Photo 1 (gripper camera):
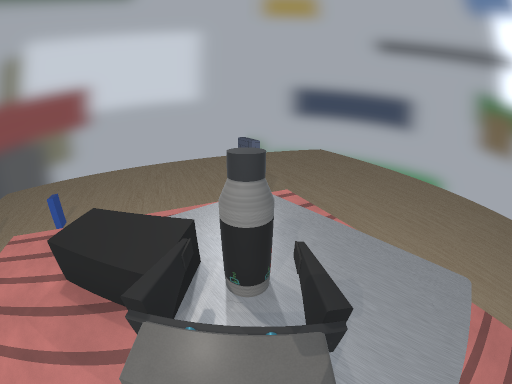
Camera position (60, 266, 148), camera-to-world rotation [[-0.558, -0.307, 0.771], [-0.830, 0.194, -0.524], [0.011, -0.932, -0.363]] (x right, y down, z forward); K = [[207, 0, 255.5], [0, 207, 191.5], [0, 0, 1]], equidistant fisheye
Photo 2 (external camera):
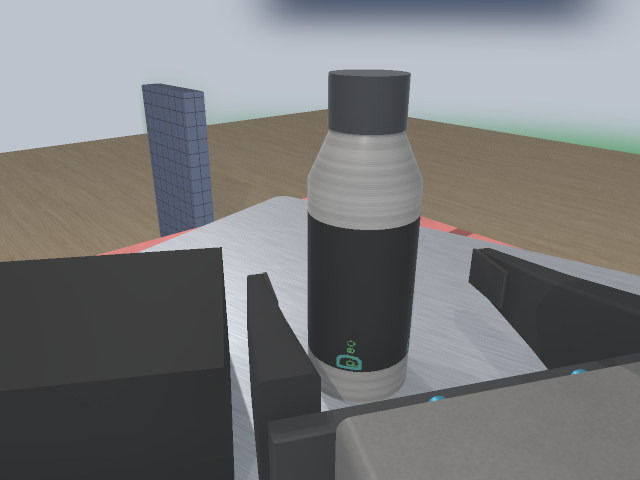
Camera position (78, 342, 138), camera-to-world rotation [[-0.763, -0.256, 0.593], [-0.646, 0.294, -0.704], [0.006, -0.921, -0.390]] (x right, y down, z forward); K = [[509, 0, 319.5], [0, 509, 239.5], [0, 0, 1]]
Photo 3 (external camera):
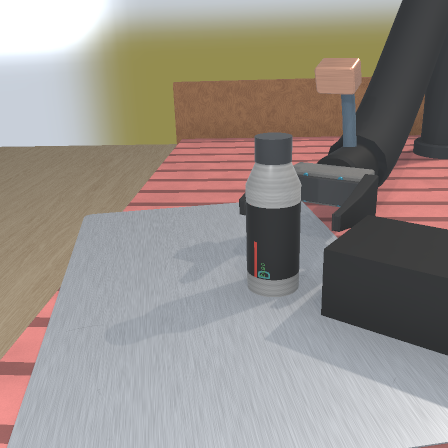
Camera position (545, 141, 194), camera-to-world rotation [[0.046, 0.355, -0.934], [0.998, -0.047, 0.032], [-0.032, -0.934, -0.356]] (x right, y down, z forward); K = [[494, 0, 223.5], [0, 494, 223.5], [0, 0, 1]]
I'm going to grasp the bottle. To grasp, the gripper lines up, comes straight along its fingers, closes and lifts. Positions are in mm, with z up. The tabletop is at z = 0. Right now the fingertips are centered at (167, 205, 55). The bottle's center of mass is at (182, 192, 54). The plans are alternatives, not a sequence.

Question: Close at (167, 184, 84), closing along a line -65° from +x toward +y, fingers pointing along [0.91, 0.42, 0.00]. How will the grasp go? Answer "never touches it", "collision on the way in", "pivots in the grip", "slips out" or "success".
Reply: slips out

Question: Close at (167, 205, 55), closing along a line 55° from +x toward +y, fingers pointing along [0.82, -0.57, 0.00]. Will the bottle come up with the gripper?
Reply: No

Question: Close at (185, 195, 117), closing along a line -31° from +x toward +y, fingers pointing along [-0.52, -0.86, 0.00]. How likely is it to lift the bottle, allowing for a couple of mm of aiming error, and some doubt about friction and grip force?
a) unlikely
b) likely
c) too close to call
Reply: c

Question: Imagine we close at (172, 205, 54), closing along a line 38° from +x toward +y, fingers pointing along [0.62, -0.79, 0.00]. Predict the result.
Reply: A finger hits the box on the way in.

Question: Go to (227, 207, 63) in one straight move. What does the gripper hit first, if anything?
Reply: The box

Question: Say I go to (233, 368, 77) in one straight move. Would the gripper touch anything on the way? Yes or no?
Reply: Yes
